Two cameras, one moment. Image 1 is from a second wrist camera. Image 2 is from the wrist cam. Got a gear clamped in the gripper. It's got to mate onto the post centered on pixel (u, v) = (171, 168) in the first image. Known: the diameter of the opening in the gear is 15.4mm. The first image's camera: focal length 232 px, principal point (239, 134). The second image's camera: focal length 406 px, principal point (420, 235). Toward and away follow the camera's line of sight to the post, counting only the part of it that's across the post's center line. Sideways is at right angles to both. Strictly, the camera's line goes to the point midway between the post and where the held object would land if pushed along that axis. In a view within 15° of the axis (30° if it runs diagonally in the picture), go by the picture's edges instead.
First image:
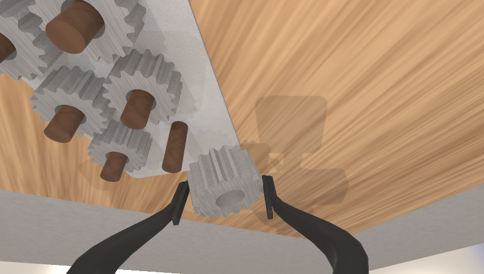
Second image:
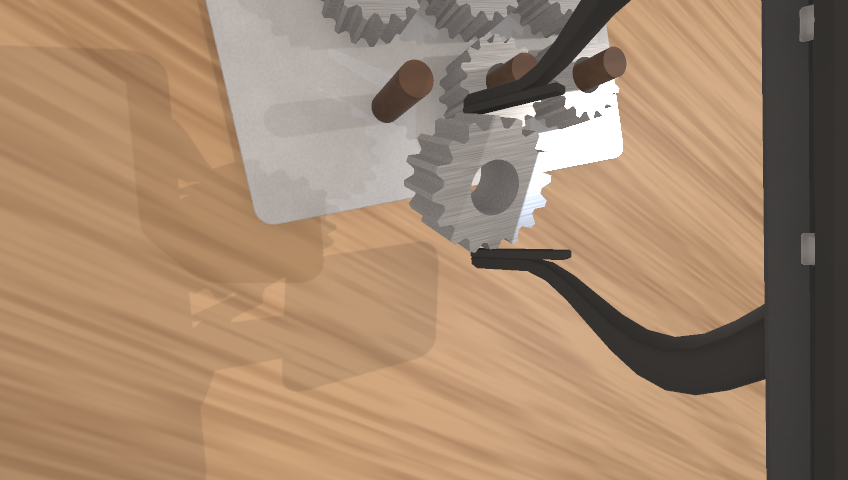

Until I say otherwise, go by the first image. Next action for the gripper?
Swing the gear's tail end 15° left and 7° to the far side, pivoting on its leading end. Shift the gear 28.2 mm left and 17.8 mm to the far side. Then slide it straight on.
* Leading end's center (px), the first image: (220, 168)
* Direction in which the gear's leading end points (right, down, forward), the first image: [-0.31, -0.68, 0.67]
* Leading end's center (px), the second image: (459, 175)
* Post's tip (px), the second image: (416, 78)
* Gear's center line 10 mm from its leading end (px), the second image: (476, 181)
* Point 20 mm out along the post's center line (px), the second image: (442, 54)
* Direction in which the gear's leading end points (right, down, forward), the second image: [-0.40, -0.30, 0.87]
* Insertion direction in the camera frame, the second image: [-0.36, -0.02, 0.93]
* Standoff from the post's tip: 8.7 mm
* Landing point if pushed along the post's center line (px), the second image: (448, 178)
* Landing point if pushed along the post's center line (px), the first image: (220, 155)
